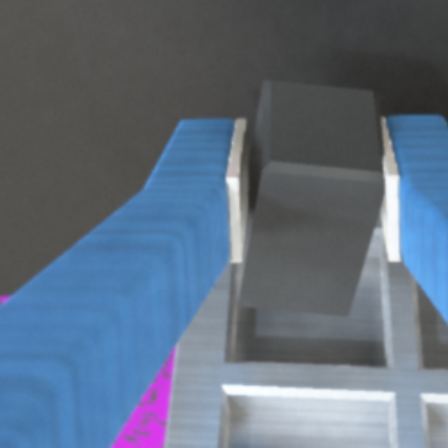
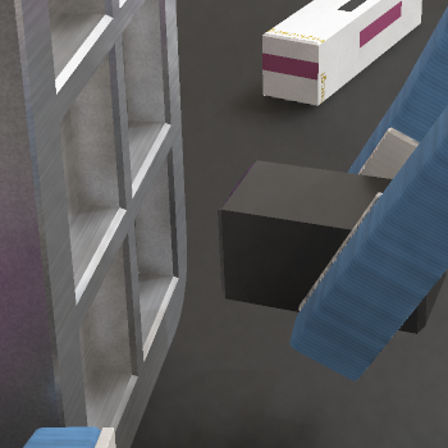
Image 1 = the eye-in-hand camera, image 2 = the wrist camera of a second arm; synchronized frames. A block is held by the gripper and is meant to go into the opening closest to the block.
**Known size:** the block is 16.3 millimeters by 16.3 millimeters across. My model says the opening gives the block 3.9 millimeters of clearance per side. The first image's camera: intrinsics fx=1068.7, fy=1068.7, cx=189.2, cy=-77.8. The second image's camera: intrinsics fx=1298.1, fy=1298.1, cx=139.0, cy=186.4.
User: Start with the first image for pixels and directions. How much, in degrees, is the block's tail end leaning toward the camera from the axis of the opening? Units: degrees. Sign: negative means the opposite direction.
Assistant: 1
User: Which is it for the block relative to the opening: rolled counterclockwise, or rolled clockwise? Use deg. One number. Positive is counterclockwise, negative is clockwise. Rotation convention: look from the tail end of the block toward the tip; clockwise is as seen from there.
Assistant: 2
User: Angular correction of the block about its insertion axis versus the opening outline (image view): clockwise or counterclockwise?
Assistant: clockwise
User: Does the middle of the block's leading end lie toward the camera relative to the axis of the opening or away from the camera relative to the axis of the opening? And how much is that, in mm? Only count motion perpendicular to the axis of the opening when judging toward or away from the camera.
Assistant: toward, 4 mm
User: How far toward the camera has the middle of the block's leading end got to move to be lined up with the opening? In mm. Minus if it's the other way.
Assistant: -4
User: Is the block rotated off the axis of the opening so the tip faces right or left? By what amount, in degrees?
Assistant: left, 10°
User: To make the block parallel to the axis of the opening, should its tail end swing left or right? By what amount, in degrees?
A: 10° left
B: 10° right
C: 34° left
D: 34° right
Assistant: A
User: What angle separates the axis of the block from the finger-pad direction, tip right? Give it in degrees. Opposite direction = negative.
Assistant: -10
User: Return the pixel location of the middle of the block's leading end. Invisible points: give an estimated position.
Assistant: (291, 267)
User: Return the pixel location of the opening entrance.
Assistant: (308, 292)
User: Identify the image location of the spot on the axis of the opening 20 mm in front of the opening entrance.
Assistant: (305, 213)
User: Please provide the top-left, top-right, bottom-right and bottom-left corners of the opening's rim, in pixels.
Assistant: (238, 229), (380, 232), (387, 364), (229, 358)
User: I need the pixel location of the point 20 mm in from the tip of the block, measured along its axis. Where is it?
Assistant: (310, 183)
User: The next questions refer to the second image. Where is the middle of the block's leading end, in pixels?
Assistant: (235, 227)
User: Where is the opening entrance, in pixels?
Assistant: (158, 251)
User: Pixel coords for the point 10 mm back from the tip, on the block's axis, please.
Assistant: (295, 237)
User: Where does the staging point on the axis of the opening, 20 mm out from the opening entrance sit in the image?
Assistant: (281, 260)
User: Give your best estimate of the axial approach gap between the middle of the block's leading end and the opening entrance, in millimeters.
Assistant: 12 mm
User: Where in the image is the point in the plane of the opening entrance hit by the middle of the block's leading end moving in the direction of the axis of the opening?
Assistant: (160, 222)
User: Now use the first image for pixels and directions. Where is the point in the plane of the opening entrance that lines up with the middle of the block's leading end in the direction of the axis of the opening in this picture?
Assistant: (293, 314)
